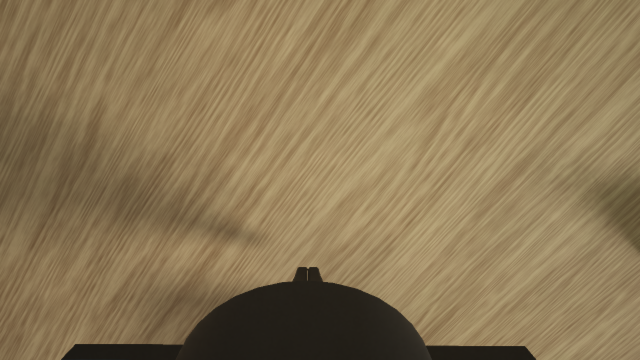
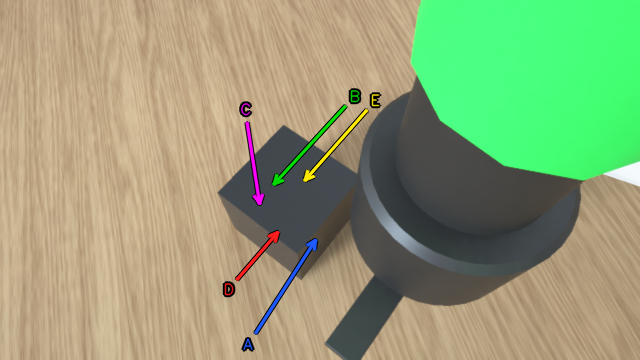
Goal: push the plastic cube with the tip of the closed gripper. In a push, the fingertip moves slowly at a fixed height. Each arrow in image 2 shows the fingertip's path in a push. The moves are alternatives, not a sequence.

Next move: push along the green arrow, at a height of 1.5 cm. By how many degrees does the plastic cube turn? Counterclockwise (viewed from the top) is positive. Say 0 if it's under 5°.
24

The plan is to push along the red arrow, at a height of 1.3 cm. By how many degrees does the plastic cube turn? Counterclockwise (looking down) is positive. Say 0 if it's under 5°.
0

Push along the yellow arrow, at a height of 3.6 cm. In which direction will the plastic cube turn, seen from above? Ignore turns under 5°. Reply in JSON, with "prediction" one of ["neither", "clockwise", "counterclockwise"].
{"prediction": "neither"}
